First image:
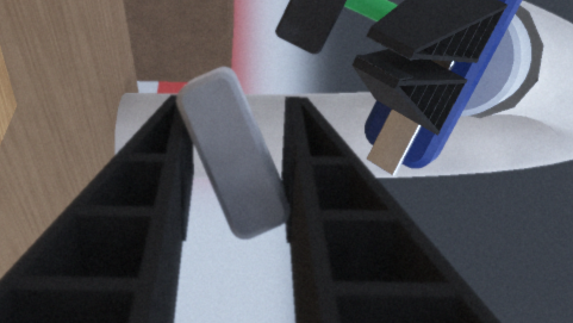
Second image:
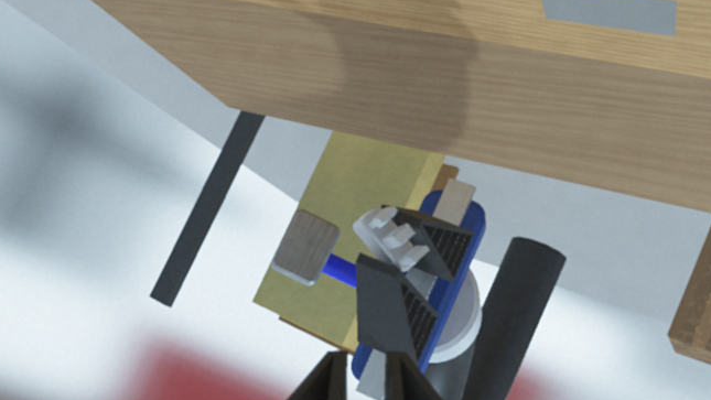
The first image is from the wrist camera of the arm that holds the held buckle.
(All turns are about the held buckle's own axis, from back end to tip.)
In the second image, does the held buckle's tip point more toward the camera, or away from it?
Toward
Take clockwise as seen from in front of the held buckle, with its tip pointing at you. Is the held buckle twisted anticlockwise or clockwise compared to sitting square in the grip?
Clockwise
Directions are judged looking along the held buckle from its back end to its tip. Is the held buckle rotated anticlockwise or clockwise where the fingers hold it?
Anticlockwise
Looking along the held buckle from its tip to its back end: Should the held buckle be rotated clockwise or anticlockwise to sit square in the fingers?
Anticlockwise
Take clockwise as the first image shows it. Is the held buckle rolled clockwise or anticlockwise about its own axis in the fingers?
Anticlockwise
